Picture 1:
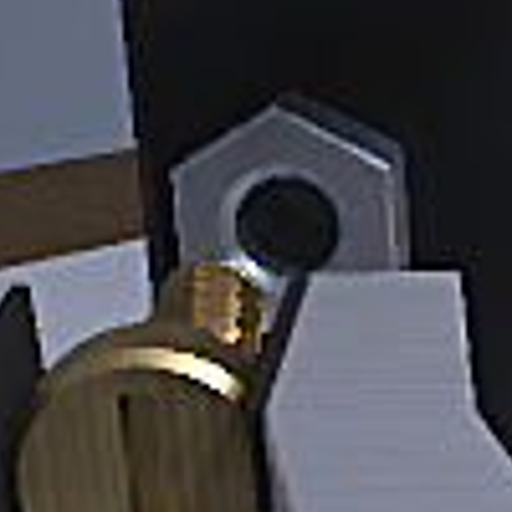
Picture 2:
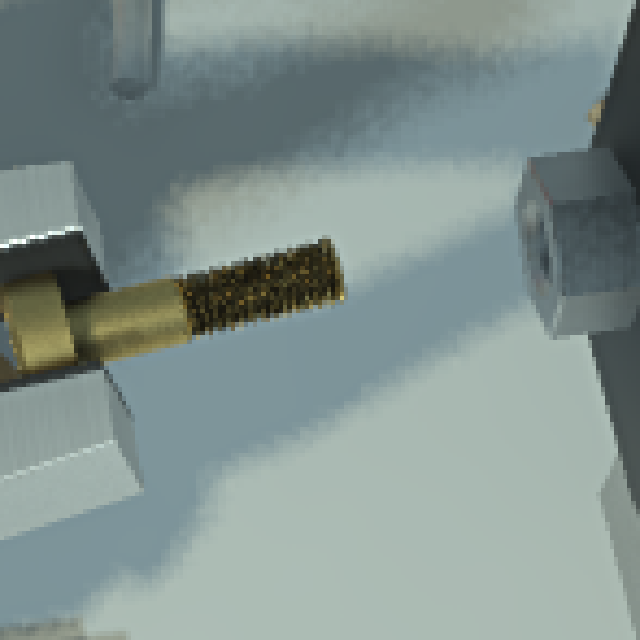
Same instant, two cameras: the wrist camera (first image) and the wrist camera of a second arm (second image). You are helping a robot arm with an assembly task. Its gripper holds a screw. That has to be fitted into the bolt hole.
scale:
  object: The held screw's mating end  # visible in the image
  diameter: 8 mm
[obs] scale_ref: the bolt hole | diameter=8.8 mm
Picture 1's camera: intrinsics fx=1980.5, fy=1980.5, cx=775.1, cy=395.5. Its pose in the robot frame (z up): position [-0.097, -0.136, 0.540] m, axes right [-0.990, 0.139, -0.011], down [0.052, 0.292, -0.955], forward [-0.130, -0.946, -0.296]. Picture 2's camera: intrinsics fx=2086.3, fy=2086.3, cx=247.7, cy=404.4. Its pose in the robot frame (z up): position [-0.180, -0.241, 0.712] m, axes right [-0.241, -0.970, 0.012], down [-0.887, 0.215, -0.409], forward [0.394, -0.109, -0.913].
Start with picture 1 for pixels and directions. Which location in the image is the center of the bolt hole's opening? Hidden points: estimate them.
(285, 229)

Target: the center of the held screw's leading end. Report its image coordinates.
(211, 310)

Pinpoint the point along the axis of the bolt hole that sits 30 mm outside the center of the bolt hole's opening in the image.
(213, 322)

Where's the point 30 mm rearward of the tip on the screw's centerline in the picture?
(162, 441)

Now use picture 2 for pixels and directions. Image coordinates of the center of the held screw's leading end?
(336, 270)

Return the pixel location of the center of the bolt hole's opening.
(537, 249)

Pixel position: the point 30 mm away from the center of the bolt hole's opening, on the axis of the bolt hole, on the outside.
(276, 288)

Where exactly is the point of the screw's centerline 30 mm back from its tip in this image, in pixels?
(78, 334)

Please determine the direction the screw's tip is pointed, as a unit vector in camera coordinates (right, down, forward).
[0.96, -0.25, 0.11]

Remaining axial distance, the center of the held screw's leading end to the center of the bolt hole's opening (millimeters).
22.8 mm

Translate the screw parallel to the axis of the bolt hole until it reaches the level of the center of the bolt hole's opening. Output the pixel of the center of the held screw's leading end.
(532, 240)

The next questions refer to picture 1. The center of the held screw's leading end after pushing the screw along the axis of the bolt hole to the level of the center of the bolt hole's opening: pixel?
(267, 241)

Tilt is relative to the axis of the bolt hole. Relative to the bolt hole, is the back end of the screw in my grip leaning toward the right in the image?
Yes

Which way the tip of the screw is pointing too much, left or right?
It points too much to the left.

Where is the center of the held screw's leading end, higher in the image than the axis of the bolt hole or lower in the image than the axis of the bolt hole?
Lower

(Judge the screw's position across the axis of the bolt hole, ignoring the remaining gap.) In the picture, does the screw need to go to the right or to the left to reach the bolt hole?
It needs to go to the right.

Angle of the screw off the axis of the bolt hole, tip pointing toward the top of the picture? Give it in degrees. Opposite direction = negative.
0

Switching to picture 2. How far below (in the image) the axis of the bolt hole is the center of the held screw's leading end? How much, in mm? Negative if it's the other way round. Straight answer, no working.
-1.0
